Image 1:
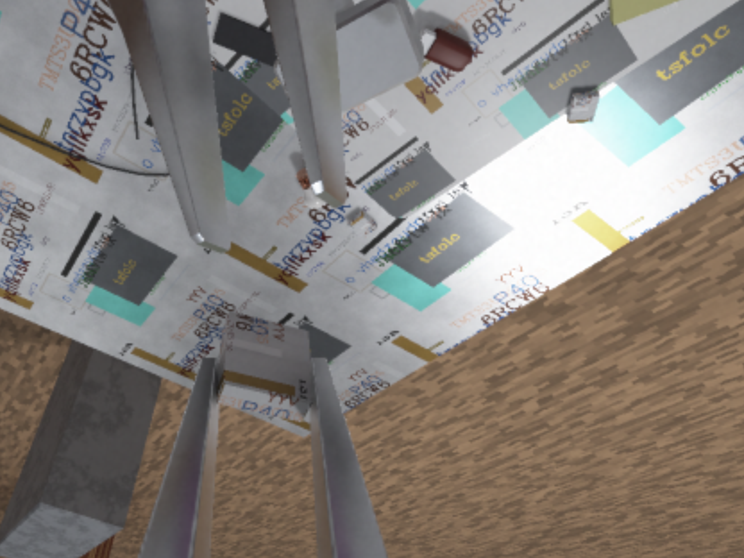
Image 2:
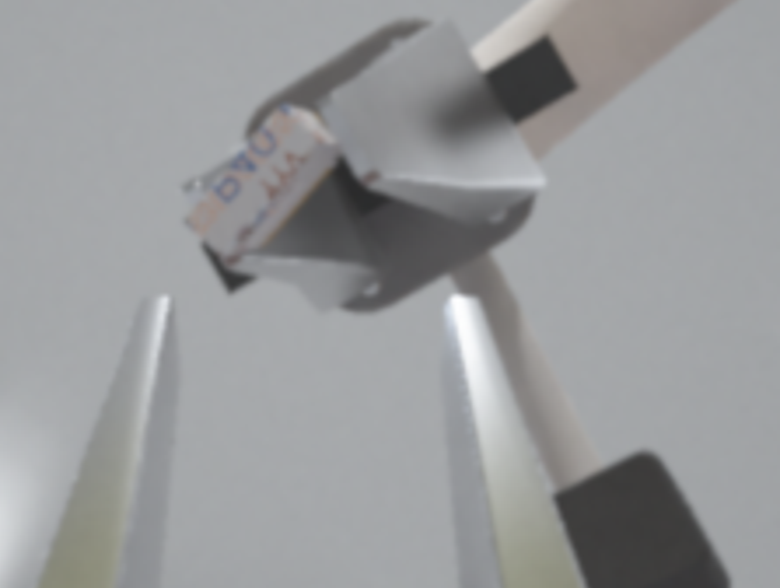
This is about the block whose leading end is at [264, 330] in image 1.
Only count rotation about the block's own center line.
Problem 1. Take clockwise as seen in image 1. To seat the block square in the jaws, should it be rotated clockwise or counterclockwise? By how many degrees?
18° counterclockwise
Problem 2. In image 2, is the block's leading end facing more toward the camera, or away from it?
toward
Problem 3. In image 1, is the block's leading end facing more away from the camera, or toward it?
away
